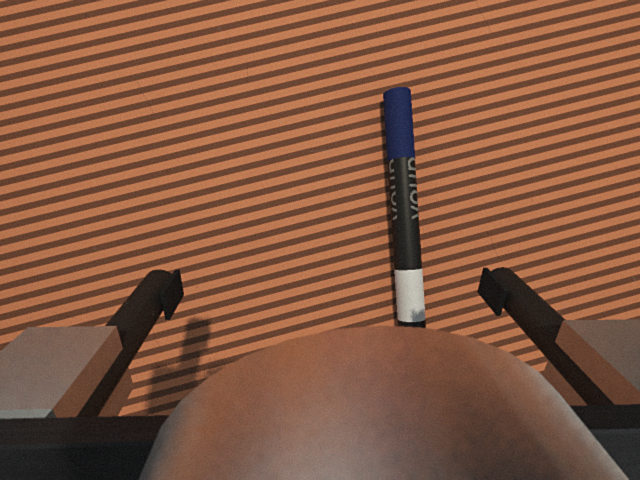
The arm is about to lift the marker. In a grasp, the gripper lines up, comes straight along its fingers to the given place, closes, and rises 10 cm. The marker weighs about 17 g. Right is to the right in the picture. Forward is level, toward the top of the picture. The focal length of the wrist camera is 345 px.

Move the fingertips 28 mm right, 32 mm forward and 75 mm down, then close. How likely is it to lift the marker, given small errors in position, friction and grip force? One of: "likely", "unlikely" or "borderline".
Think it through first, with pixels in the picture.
Open fingertips: (276, 211) and (461, 211)
Their height above the table: 9 mm
Way in: clear.
The fingers overlap it by 10 mm from their tips.
Width at the pads: 16 mm
Once gripped, the pads press on it about 10° from head-on.
Weight: about 17 g
Center of mass: (404, 210)
The pads can hold that.
Answer: likely

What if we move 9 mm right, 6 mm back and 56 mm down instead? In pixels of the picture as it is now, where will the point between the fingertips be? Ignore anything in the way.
(342, 279)

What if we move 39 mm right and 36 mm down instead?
(408, 271)

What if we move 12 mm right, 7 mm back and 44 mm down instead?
(351, 284)

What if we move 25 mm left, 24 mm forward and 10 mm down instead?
(267, 216)
